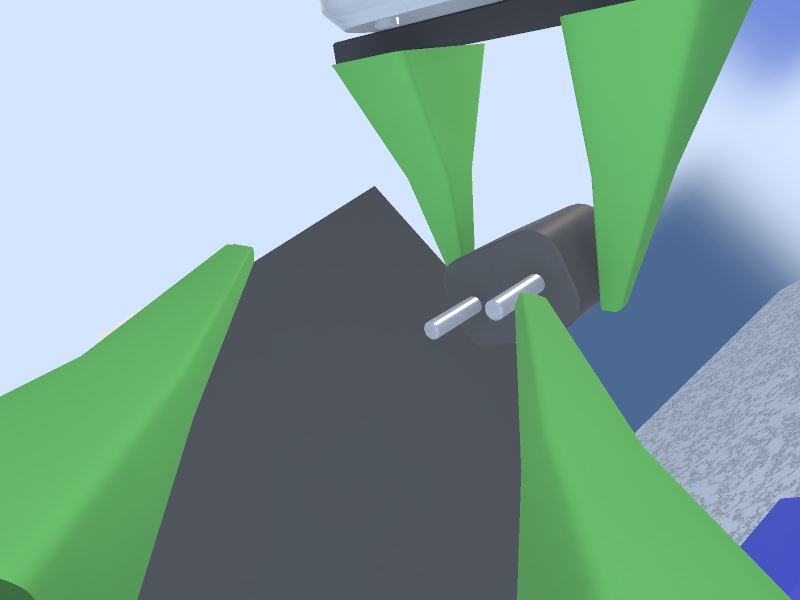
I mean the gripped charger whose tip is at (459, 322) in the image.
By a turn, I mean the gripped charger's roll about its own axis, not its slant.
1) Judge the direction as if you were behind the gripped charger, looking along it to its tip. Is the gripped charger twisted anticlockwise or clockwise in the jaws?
clockwise
